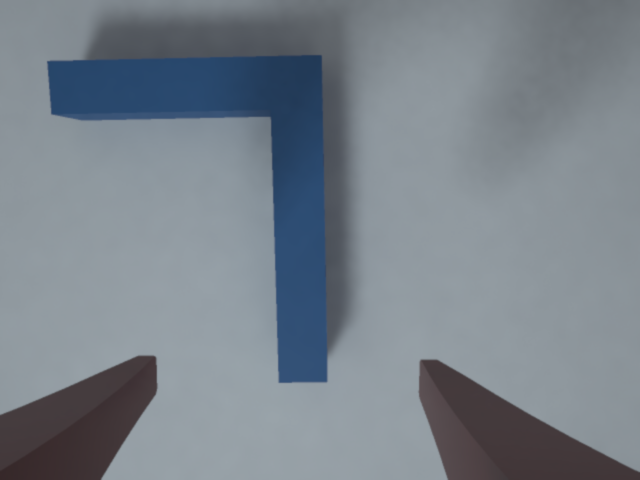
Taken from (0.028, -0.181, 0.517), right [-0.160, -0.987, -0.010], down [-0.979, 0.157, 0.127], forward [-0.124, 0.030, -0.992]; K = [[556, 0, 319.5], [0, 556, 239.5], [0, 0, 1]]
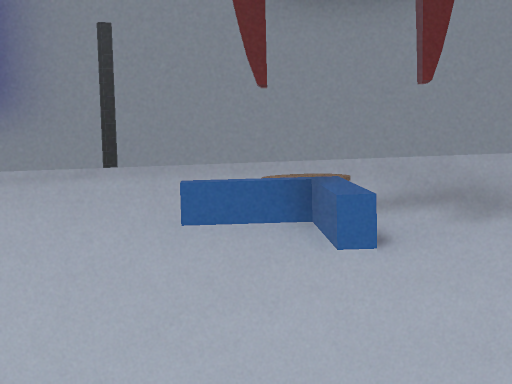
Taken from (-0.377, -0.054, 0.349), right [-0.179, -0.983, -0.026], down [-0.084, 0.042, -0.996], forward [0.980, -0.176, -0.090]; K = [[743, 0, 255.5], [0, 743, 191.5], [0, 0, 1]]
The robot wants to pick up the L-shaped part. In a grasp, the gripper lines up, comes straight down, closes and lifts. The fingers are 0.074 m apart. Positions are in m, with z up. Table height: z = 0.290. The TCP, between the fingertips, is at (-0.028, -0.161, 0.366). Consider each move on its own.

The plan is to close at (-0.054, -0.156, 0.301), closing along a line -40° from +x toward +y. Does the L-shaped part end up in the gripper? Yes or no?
No

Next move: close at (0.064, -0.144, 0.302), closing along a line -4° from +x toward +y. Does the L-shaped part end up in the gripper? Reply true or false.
true

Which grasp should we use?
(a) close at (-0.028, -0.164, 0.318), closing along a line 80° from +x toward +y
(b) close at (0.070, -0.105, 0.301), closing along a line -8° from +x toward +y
(b)

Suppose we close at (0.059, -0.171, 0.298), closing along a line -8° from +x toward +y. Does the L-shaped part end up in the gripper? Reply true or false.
false

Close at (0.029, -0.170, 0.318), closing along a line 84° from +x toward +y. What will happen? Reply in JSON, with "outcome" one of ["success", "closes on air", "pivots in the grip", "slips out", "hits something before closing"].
{"outcome": "closes on air"}

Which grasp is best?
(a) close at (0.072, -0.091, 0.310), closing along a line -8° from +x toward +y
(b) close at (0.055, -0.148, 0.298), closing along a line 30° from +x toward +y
(a)

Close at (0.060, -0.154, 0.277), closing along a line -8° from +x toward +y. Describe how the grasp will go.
A finger hits the table on the way in.
